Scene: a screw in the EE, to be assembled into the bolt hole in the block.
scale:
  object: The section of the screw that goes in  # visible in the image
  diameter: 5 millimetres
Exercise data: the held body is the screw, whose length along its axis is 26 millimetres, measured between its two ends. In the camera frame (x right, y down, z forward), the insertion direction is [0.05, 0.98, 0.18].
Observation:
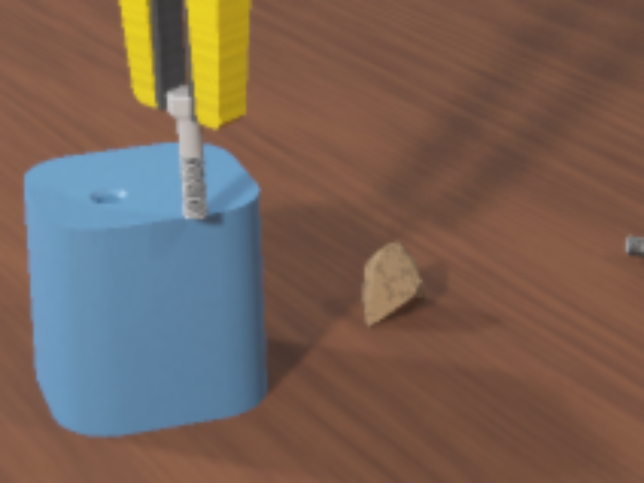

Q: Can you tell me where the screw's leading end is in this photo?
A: (196, 214)
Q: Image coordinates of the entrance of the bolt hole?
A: (108, 196)
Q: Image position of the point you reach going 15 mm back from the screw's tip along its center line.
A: (191, 143)
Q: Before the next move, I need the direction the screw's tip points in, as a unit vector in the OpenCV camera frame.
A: [0.07, 0.99, 0.15]
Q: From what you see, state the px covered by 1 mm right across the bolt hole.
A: 4.7
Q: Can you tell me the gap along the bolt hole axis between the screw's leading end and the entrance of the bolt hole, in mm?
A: 2
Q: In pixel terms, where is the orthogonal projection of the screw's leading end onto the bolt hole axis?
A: (108, 188)
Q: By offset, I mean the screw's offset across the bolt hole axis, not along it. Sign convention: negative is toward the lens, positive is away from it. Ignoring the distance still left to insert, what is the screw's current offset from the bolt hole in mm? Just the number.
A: -16
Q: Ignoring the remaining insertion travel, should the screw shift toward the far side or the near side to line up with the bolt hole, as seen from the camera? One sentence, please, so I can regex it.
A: It should shift toward the far side.
